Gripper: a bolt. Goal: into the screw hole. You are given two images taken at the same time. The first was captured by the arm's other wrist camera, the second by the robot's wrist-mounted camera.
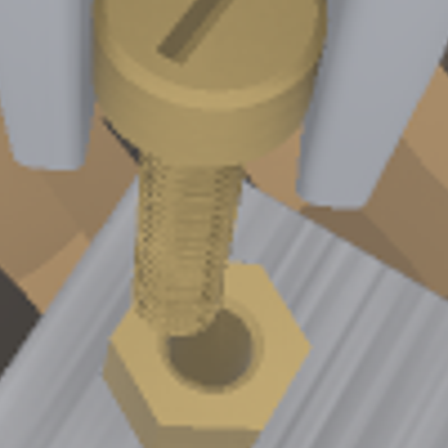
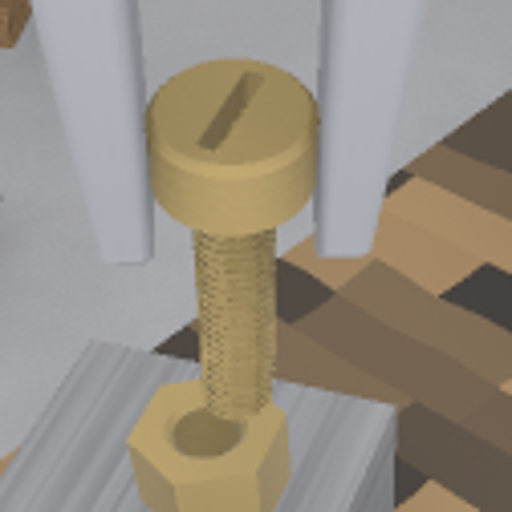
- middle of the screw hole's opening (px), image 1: [211, 343]
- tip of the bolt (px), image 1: [176, 299]
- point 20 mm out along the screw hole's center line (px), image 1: [247, 256]
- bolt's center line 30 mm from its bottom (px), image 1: [201, 88]
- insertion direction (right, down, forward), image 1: [-0.12, 0.27, 0.95]
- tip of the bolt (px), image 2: [237, 394]
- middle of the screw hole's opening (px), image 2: [206, 427]
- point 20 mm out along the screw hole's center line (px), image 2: [185, 294]
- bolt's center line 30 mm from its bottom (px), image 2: [233, 188]
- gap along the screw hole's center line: 6.0 mm
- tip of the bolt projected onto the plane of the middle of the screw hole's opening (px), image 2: [242, 432]
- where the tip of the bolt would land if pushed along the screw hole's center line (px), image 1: [168, 323]
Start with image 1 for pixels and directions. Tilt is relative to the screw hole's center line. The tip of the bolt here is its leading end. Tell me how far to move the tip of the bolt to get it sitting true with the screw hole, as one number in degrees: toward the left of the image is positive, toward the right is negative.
5.6°
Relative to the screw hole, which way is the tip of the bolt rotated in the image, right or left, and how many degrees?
Right, 5.6 degrees
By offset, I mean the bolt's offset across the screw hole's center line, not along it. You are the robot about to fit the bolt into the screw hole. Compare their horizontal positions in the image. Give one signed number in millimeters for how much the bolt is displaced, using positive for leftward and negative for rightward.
+4.4 mm
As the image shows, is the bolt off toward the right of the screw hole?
No
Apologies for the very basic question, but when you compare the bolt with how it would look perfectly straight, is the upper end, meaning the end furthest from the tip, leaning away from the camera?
Yes
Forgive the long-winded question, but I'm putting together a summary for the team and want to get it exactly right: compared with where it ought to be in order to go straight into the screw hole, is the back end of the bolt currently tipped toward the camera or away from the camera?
Away
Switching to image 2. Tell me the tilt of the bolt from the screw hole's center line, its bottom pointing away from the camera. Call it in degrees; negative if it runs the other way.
+6.9
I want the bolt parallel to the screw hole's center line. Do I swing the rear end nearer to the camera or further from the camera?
further
